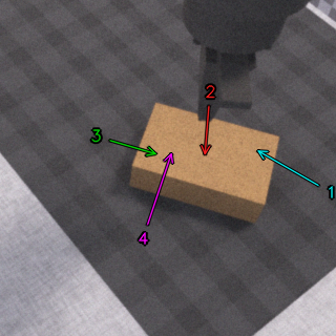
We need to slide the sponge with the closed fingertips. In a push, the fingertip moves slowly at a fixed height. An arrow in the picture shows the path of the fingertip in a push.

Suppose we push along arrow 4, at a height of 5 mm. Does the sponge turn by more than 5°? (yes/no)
yes
